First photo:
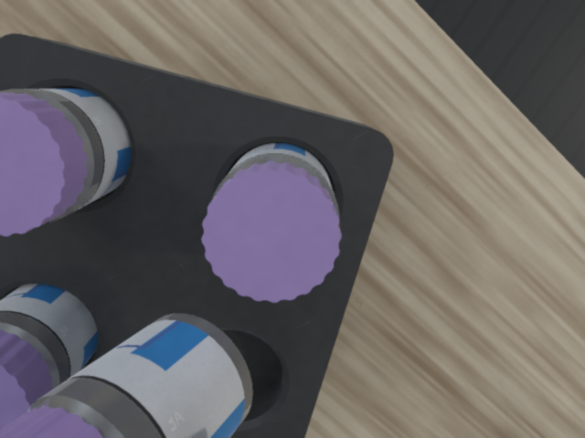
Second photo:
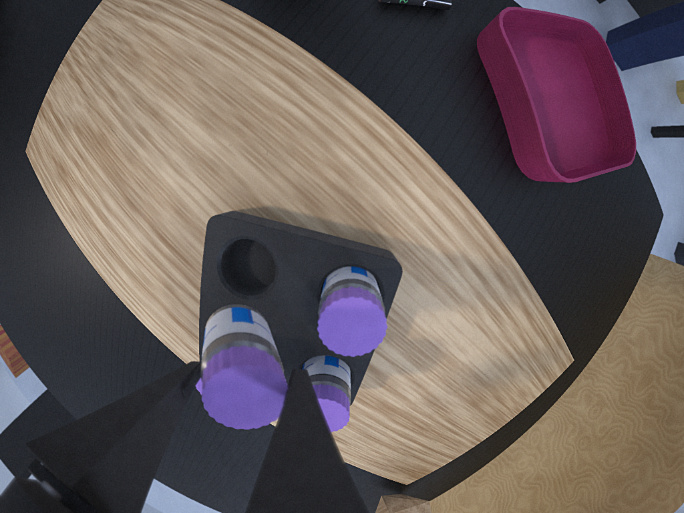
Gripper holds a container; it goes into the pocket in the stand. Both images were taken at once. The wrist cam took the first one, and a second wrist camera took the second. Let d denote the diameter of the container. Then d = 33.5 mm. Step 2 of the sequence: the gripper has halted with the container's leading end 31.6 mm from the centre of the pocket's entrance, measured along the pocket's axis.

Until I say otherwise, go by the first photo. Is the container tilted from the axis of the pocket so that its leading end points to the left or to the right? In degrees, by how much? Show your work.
Leading end at (199, 369)
20 mm back along its center line: (147, 417)
If it were straight, that would be at (181, 420)
The difference has a component of 35.0 px to the left
At about 4.58 px/mm, that's 35.0 / 4.58 = 7.6 mm
Its rear end leans asin(7.6 / 20) = 22° that way, so its leading end points to the right
So: Right, 22°

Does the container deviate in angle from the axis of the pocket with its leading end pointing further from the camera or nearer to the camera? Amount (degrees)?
Nearer, 8°

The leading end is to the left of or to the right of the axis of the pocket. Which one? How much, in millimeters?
Left, 9.6 mm

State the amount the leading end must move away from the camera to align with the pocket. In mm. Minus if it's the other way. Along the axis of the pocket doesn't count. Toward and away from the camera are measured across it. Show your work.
The first photo: leading end at (199, 369), pocket at (230, 381)
The second photo: leading end at (237, 332), pocket at (246, 269)
Let g be the gap along the axis, d the offset away from the first photo's camera, and s the offset to the right in the first photo
s ≈ -9.6 mm
In the first photo it looks -1.1 mm out along the axis: 0.56 g + 0.83 d + 0.04 s = -1.1
In the second photo it looks 25.7 mm out along the axis: 0.46 g - 0.72 d + 0.52 s = 25.7
Solving: g = 31.8 mm, d = -22.3 mm
So: 22.3
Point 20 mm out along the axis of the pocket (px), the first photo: (221, 420)
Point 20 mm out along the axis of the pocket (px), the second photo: (233, 280)
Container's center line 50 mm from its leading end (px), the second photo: (246, 397)
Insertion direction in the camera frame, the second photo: [0.01, -0.26, 0.97]
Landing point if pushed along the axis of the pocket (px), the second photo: (255, 306)
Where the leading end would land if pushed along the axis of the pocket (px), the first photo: (218, 314)
